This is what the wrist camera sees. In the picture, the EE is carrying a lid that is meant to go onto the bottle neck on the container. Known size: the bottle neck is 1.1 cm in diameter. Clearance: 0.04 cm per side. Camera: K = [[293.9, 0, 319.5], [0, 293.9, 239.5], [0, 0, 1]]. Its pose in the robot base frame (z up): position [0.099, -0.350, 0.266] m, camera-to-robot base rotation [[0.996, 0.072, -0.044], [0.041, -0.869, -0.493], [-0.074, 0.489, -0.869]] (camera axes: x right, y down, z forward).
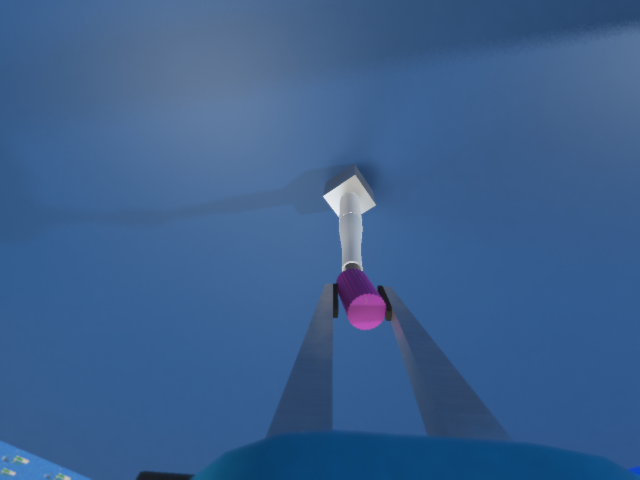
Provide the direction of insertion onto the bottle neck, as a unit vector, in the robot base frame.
[0.00, 0.00, -1.00]

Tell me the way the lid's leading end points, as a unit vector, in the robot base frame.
[-0.18, -0.25, -0.95]

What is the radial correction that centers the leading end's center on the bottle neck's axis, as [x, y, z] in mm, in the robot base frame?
[0.2, 1.5, 0.0]

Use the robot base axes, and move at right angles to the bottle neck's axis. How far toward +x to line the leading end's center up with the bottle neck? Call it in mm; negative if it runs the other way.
0.2

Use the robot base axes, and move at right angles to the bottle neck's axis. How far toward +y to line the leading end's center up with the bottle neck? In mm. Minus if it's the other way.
1.5

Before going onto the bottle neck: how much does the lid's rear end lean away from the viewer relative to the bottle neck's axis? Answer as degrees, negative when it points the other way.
-13

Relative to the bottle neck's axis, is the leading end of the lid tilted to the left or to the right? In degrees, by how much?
12° left
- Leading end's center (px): (351, 283)
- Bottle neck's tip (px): (352, 269)
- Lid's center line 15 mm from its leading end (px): (358, 296)
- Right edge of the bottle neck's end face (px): (362, 269)
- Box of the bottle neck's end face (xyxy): [341, 261, 362, 278]
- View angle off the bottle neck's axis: 35°
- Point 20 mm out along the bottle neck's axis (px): (352, 293)
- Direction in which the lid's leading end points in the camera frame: [-0.11, -0.27, 0.96]
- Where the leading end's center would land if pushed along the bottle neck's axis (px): (351, 271)
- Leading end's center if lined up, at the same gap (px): (352, 281)
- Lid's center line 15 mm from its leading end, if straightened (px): (352, 303)
